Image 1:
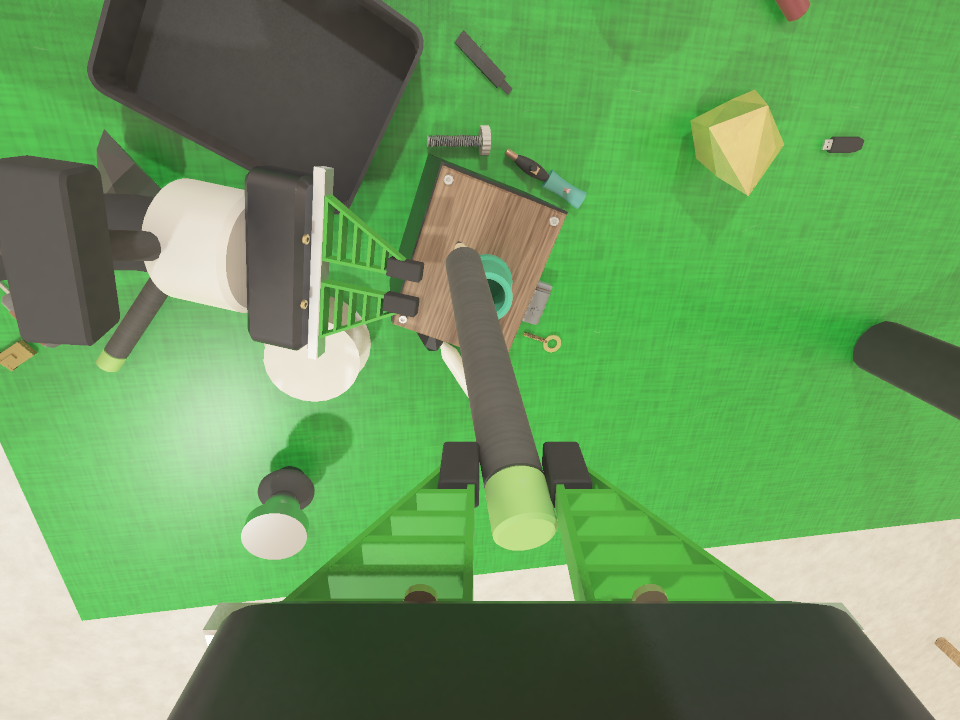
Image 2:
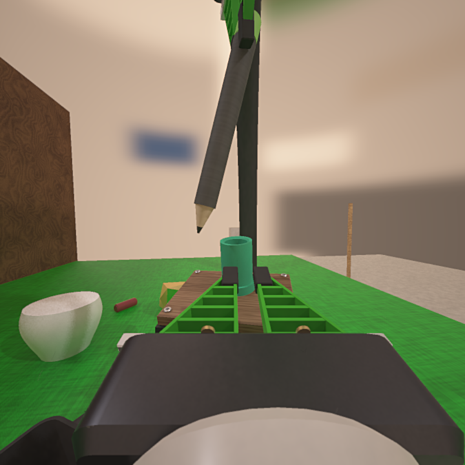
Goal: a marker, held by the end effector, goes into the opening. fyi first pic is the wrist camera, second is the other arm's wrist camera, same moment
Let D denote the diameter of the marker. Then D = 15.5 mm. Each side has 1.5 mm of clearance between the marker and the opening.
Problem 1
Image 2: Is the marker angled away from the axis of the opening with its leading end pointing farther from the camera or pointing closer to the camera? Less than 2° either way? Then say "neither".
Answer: Closer

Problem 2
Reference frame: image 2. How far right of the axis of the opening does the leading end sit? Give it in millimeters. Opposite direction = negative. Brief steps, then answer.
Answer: Leading end at x=198, y=233, opening at x=235, y=240
Gap along the axis ≈ 11.6 mm
Pushed straight in, it lands at x=199, y=249
Its miss has a component of 36.7 px left
Scale that way ≈ 1.33 px/mm
Offset = 36.7 / 1.33 = 27.6 mm
Answer: -27.6

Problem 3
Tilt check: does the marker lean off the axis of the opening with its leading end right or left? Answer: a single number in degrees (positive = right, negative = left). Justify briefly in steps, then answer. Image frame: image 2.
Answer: Leading end at x=198, y=233
50 mm back along its center line: x=215, y=162
If it were straight, that would be at x=191, y=157
The difference has a component of 22.8 px right
At about 1.53 px/mm, that's 22.8 / 1.53 = 14.9 mm
Its back end leans asin(14.9 / 50) = 17° that way, so its leading end points left
Answer: -17

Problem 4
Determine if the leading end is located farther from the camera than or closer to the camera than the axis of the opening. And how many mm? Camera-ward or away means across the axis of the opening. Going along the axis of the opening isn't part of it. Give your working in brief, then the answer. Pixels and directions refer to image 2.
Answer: Image 2: leading end at x=198, y=233, opening at x=235, y=240
Image 1: leading end at x=458, y=242, opening at x=487, y=297
Let g be the gap along the axis, d the offset away from image 2's camera, and s the offset to the right in image 2
s ≈ -27.6 mm
In image 2 it looks 5.9 mm out along the axis: 0.96 g + 0.28 d + 0.03 s = 5.9
In image 1 it looks -11.6 mm across the axis (right is positive): 0.99 d - 0.15 s = -11.6
Solving: g = 11.6 mm, d = -15.9 mm
Answer: 15.9 mm closer

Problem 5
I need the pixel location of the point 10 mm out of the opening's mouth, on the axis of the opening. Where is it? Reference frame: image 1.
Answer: x=487, y=303

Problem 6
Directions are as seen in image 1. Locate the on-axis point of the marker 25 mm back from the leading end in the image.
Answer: x=465, y=269

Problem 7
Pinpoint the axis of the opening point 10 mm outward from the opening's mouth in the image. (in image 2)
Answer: x=235, y=228

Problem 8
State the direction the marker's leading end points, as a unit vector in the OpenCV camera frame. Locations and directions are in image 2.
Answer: [-0.24, 0.97, 0.05]

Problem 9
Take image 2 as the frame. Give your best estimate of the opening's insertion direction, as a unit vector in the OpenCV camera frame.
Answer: [0.04, 0.97, 0.25]

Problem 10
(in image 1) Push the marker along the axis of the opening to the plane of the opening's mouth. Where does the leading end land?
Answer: x=459, y=238
